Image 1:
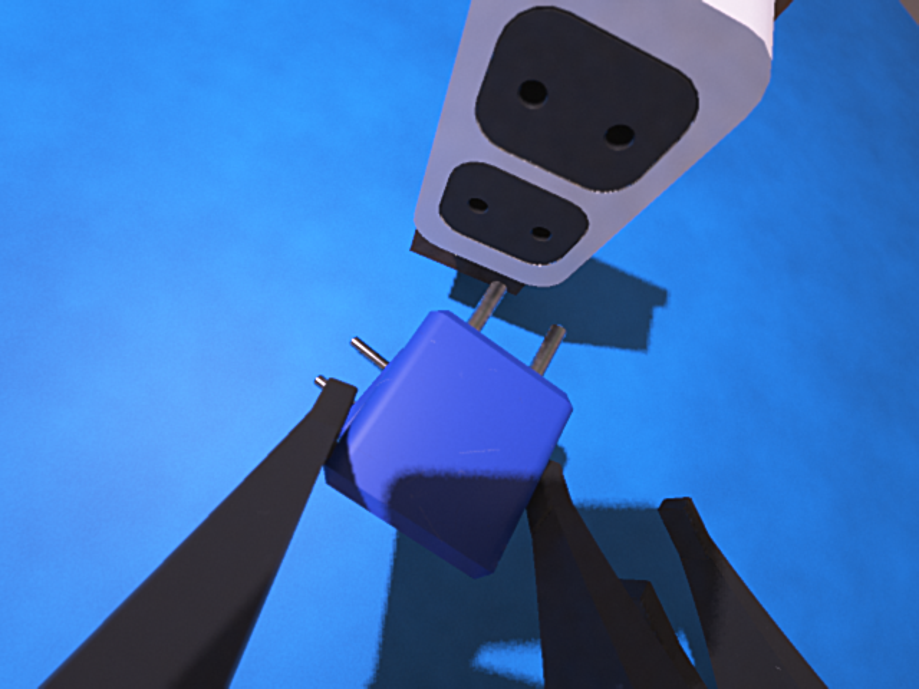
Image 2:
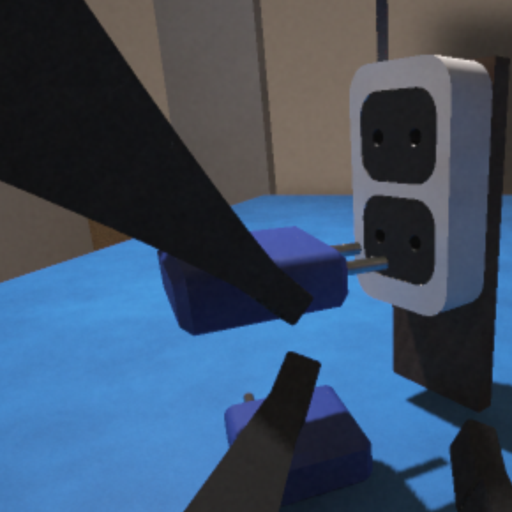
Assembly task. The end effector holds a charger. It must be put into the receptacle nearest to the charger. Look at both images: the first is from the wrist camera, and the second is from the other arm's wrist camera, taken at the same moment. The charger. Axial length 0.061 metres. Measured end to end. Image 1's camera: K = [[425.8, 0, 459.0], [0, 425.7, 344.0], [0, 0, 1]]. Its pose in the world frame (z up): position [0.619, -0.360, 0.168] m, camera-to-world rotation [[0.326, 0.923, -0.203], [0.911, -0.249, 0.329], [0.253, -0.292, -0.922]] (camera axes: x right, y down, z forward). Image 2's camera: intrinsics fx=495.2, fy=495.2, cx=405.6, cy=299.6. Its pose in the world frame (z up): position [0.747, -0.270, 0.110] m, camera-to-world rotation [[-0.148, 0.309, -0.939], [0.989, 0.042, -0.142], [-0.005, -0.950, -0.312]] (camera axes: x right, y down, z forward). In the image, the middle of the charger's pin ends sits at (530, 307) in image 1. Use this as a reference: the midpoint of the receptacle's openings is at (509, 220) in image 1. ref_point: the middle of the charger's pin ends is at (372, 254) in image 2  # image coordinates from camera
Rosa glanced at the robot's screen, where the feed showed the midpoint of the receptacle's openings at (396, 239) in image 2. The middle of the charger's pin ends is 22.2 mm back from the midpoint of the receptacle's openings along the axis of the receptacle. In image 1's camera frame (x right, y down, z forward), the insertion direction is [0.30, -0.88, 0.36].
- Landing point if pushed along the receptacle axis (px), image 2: (420, 244)
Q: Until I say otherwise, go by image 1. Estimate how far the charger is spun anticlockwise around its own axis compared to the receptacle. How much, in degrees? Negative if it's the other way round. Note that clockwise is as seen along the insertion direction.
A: -3
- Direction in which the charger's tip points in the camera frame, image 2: [0.86, -0.18, 0.48]
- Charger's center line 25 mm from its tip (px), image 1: (482, 386)
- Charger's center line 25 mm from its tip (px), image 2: (297, 266)
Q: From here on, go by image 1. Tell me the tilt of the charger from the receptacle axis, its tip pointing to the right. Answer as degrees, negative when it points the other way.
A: 13
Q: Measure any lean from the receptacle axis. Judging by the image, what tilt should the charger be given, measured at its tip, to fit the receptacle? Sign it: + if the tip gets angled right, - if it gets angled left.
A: -13°
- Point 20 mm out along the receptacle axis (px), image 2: (354, 247)
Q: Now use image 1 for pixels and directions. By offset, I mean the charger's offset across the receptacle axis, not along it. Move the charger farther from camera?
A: No
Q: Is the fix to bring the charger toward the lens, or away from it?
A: Toward the lens, 3.0 mm.
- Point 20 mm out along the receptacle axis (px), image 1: (489, 281)
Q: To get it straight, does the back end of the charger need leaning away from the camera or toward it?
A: Away from the camera
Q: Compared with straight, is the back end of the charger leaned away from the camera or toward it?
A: Toward the camera
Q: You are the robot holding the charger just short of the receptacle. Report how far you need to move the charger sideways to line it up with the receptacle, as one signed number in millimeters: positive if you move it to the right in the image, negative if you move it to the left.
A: -11.8 mm
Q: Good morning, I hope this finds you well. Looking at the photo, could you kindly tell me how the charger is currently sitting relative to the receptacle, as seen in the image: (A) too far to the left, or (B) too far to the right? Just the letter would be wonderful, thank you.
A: B
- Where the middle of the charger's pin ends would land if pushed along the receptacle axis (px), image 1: (549, 238)
